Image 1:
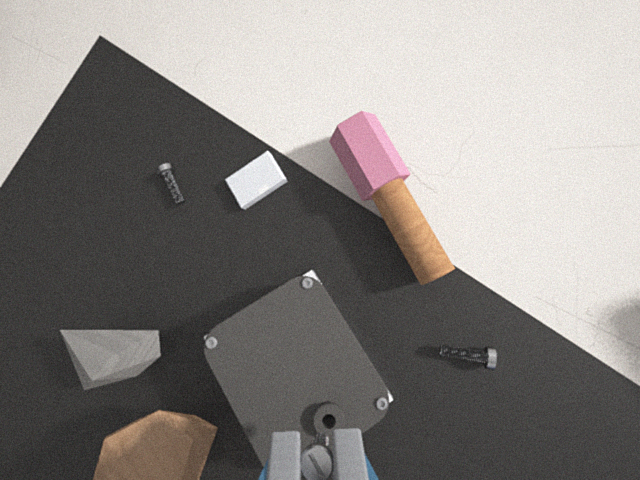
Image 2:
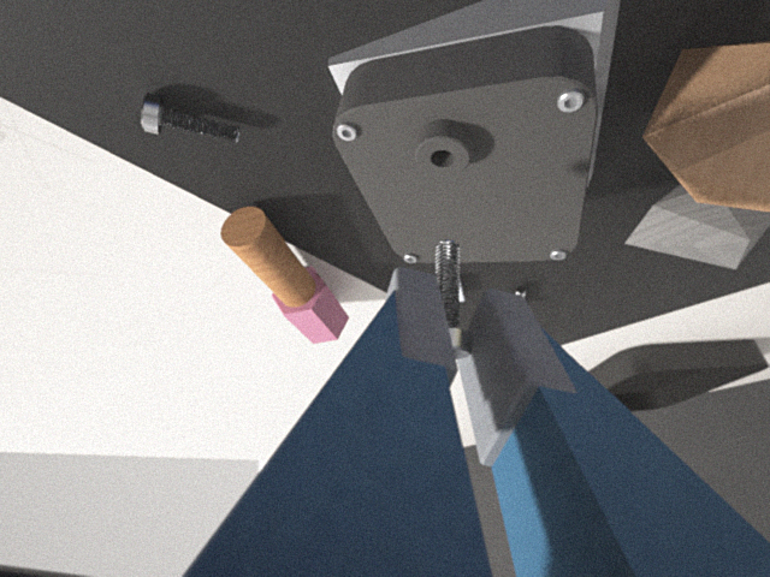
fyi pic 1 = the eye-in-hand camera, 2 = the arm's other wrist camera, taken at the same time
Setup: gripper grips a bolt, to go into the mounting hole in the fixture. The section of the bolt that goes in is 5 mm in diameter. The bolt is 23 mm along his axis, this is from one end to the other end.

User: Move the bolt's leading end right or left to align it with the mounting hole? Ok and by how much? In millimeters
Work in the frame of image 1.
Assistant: 3.4 mm right
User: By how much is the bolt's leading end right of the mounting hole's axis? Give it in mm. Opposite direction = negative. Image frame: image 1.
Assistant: -3.4
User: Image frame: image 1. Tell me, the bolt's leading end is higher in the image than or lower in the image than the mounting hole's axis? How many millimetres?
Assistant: 0.3 mm lower
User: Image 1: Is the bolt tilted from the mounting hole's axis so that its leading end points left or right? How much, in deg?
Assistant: 5 degrees right
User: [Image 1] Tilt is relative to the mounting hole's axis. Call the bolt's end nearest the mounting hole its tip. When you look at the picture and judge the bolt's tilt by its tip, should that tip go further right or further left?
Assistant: The tip should go further left.
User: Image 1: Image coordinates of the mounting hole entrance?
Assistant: (328, 421)
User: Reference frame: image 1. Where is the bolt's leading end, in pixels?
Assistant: (321, 440)
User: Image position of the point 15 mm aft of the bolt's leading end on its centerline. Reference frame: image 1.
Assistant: (318, 455)
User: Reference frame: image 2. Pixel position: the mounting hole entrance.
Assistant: (442, 158)
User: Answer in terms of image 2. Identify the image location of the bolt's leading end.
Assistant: (448, 245)
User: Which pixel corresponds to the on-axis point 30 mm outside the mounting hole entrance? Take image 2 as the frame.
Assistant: (427, 274)
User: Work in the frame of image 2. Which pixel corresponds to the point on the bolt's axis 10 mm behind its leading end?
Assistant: (447, 289)
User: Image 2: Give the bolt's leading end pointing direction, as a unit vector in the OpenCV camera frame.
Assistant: [0.07, -0.92, 0.38]
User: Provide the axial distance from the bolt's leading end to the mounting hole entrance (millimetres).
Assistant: 22.3
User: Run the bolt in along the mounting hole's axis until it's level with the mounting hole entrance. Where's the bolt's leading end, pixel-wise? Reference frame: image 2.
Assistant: (456, 162)
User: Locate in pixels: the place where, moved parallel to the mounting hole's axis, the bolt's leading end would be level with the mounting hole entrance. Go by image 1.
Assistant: (320, 422)
